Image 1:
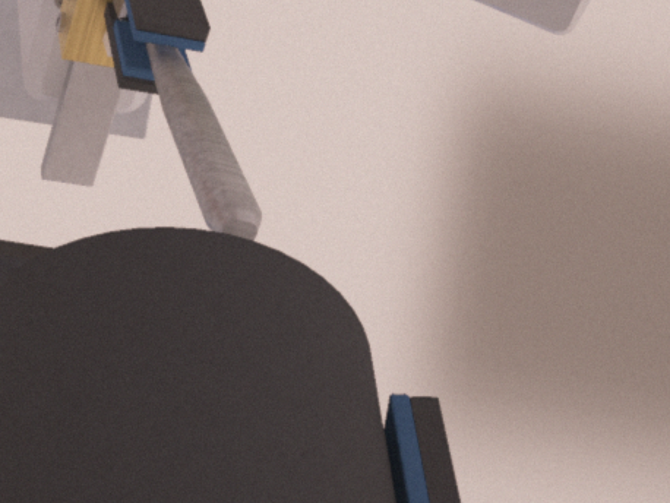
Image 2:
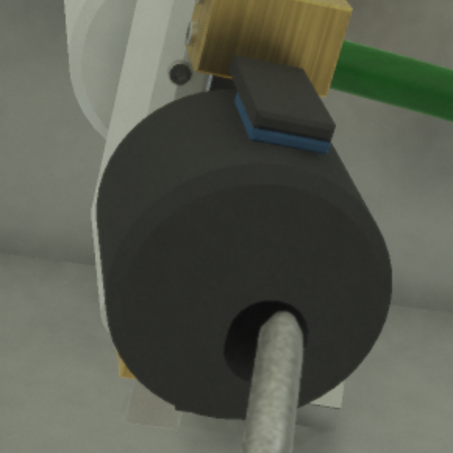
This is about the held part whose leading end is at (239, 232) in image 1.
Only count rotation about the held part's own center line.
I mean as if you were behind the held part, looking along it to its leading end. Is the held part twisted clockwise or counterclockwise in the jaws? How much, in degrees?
counterclockwise, 5°
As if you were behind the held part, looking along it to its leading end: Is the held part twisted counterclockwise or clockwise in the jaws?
counterclockwise
